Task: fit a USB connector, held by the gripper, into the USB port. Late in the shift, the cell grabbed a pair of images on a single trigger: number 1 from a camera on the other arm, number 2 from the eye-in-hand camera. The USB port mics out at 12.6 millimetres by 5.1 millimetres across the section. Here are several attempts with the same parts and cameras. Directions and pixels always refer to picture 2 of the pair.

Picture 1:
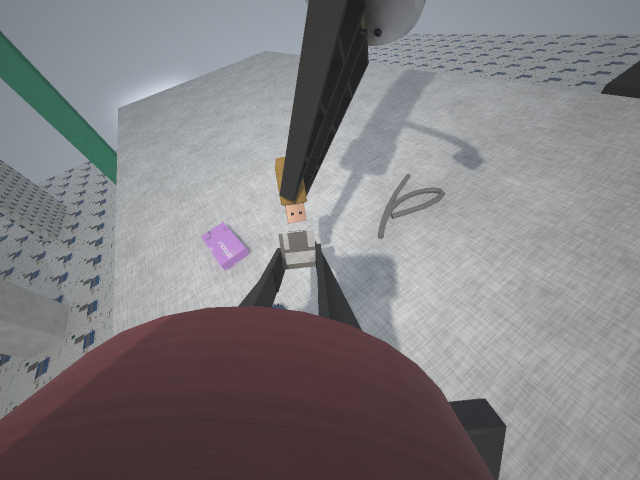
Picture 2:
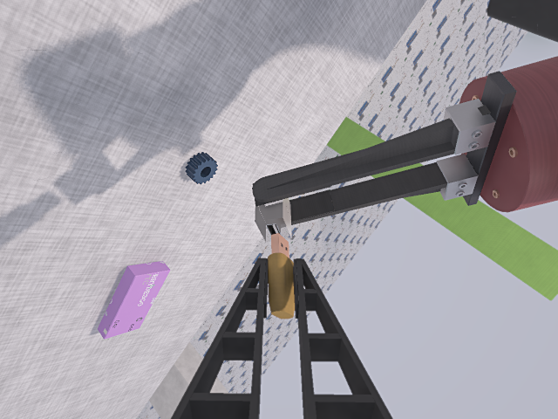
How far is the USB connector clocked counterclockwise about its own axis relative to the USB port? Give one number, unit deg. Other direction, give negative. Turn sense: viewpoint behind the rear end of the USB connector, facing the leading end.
15

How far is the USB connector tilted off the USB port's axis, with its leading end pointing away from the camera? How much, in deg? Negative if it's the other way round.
-2

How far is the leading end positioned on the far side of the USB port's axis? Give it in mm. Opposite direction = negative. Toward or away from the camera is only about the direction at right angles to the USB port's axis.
-2.2

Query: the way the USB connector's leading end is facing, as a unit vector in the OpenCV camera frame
[-0.03, -0.85, 0.53]

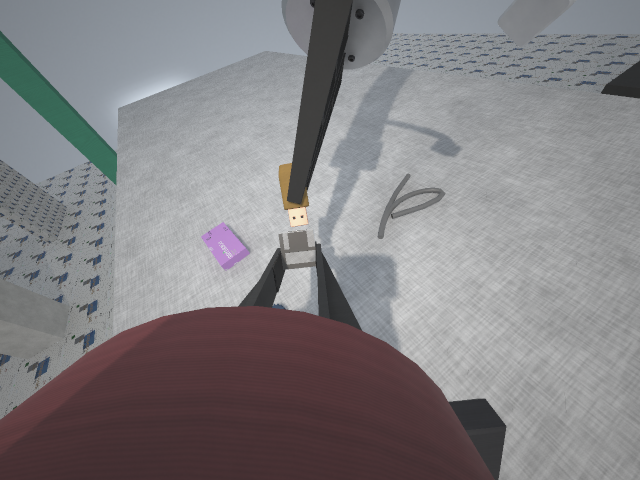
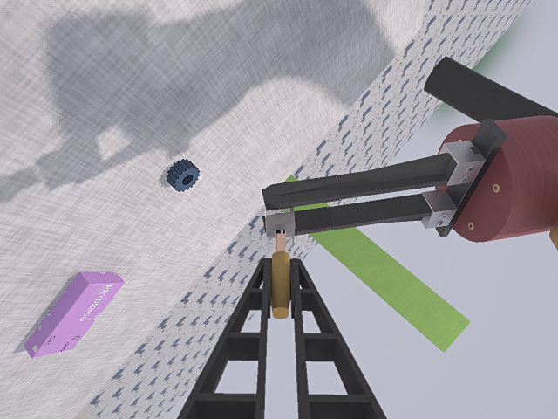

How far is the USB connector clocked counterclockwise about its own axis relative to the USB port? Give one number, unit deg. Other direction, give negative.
0

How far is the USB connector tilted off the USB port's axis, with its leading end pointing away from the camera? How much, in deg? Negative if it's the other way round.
-3

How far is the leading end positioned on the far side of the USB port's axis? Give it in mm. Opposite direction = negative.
-2.4

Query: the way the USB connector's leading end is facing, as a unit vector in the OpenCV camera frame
[0.01, -0.79, 0.61]

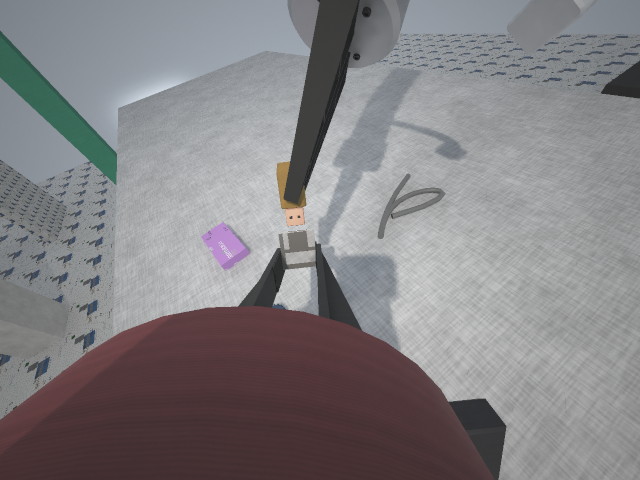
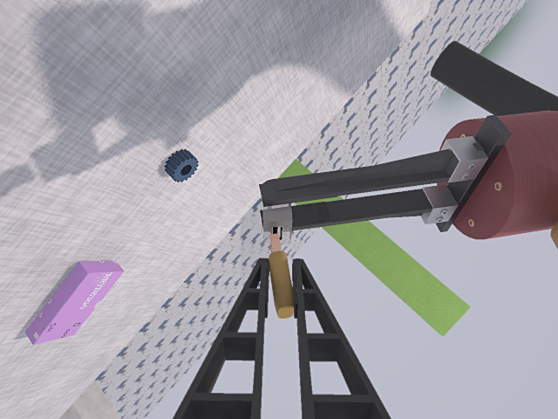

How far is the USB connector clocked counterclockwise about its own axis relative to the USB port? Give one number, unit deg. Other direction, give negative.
0

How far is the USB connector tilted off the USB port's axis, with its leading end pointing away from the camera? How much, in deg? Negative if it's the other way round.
0

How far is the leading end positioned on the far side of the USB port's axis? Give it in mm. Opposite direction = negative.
0.1

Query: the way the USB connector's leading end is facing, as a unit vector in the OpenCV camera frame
[-0.14, -0.78, 0.61]

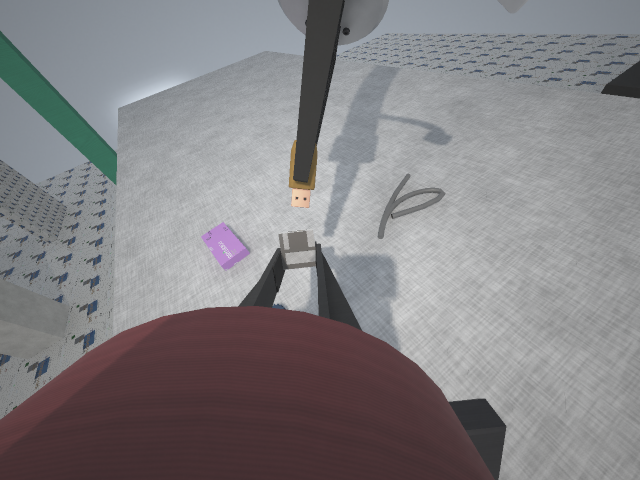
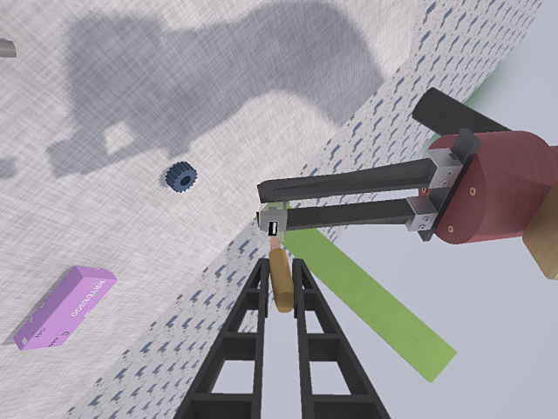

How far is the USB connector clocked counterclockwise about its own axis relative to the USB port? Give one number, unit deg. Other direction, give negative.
3

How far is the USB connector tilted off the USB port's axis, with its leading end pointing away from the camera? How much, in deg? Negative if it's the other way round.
11

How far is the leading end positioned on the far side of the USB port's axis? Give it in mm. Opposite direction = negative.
-4.2

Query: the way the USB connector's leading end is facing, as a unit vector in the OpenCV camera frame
[-0.13, -0.55, 0.82]
